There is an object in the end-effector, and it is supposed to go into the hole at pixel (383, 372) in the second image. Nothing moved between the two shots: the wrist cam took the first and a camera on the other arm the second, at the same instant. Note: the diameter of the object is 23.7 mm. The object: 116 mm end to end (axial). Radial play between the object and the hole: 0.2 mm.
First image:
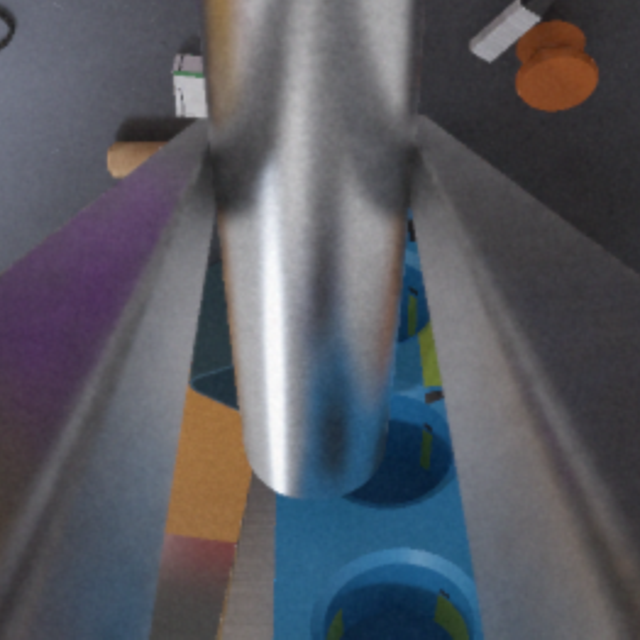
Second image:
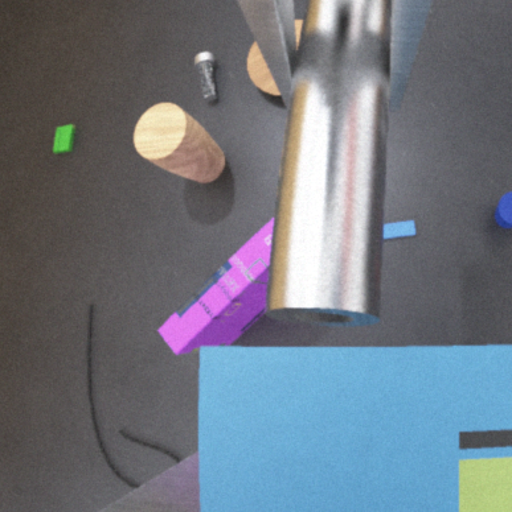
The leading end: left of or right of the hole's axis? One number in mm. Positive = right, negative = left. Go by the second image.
-12.8
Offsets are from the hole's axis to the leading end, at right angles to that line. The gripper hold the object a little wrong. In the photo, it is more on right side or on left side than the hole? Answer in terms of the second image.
Left side
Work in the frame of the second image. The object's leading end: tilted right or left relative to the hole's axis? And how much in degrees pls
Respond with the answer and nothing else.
2.6° left
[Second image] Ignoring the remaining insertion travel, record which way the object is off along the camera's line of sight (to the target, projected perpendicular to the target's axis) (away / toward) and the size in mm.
Toward, 4.4 mm
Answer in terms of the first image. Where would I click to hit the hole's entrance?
[387, 442]
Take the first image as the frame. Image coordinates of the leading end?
[315, 439]
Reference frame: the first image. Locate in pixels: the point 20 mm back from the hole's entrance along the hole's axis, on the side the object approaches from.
[388, 381]
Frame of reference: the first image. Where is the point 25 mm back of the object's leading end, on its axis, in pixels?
[314, 353]
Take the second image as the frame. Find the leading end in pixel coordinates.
[322, 317]
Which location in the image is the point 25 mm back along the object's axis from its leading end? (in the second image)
[330, 204]
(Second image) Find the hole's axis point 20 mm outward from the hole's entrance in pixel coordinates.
[382, 280]
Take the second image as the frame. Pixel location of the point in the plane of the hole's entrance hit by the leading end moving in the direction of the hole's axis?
[321, 371]
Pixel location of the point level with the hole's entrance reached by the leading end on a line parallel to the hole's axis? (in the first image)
[318, 469]
